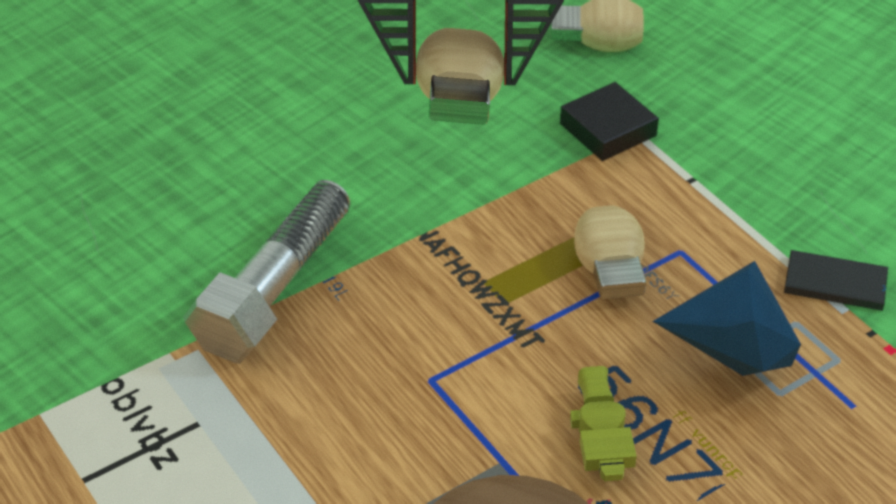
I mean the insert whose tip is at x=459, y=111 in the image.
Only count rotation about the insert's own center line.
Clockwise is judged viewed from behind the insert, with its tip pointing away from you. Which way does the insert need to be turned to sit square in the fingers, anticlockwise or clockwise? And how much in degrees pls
Clockwise, 5°
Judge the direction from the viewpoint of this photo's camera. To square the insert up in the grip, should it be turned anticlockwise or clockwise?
Anticlockwise
